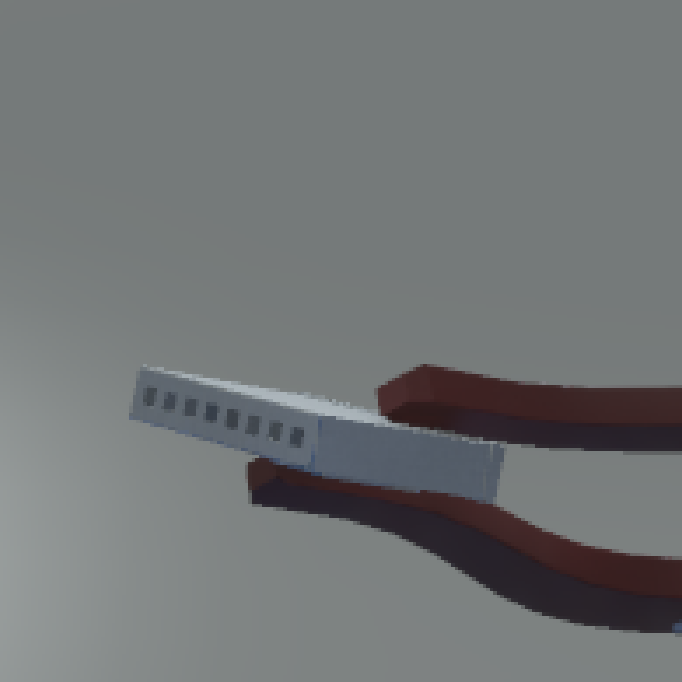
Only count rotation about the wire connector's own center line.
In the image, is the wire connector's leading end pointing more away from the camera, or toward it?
toward
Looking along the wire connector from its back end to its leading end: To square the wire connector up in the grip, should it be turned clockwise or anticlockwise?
clockwise
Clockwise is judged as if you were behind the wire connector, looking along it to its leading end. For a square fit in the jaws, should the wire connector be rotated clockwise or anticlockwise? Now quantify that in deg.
32° clockwise
